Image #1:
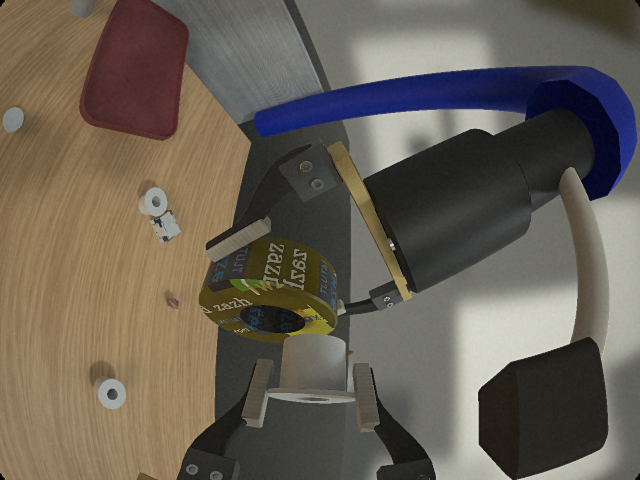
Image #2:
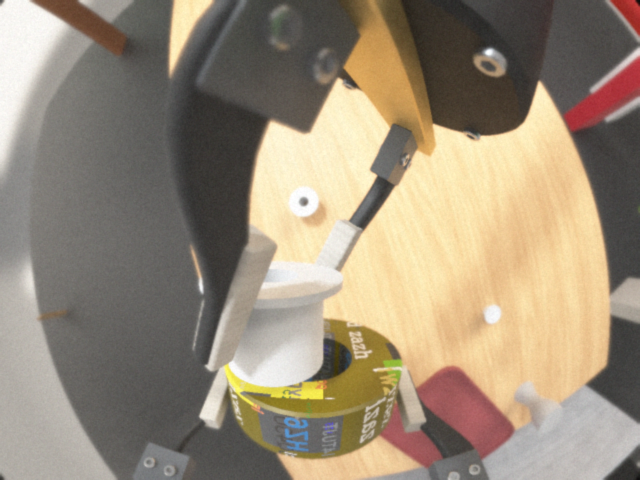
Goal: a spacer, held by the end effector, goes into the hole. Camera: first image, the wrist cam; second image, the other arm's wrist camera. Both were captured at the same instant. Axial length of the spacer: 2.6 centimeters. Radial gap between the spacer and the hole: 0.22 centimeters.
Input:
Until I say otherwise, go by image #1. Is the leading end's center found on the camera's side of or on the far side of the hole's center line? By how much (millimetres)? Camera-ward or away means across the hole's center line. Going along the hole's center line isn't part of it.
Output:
3.1 mm to the camera's side
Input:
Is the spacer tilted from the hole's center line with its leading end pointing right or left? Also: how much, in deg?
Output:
0 degrees
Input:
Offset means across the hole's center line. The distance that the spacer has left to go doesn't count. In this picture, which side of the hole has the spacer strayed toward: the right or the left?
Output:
It has strayed toward the right.
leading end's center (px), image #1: [314, 344]
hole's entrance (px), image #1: [272, 320]
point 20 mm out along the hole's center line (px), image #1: [267, 359]
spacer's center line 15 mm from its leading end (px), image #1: [313, 375]
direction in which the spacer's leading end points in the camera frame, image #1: [0.04, -0.73, 0.68]
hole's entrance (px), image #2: [309, 355]
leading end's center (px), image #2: [275, 357]
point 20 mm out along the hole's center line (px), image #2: [309, 308]
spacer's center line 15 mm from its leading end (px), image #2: [272, 312]
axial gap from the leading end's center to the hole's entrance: 11.3 mm
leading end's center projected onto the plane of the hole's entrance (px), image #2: [277, 385]
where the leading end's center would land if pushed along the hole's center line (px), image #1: [315, 322]
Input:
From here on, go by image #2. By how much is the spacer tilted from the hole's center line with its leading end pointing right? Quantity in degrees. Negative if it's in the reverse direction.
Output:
0
